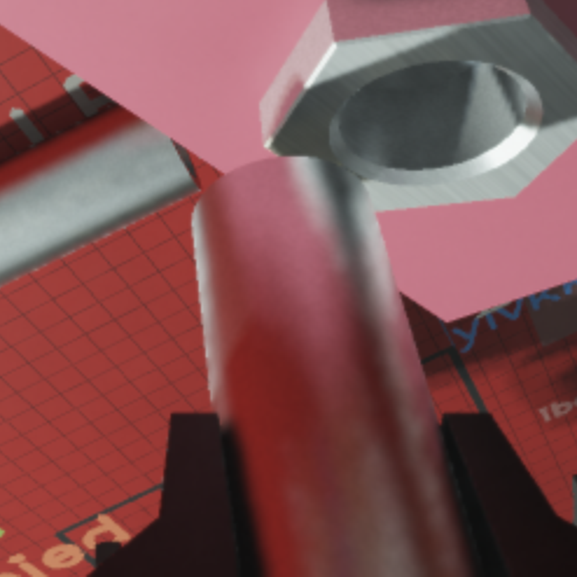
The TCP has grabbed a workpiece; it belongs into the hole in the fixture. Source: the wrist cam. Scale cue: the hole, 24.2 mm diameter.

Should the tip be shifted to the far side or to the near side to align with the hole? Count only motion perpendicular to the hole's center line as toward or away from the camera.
Near side
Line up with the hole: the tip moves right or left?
Right
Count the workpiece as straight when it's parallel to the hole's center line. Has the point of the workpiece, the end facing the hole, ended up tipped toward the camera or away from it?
Away from it
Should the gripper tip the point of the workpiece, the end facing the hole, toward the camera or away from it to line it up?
Toward the camera
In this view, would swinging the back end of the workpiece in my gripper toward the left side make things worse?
No
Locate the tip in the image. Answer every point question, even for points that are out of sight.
(281, 218)
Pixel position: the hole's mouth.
(433, 128)
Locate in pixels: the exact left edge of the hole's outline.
(341, 141)
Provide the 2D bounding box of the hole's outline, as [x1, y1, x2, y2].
[340, 69, 529, 179]
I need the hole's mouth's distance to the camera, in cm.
13.6 cm
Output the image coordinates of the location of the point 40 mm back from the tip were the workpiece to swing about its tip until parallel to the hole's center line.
(319, 555)
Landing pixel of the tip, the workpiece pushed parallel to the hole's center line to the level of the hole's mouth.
(274, 155)
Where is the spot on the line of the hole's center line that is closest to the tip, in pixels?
(450, 192)
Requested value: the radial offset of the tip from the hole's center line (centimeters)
2.14 cm
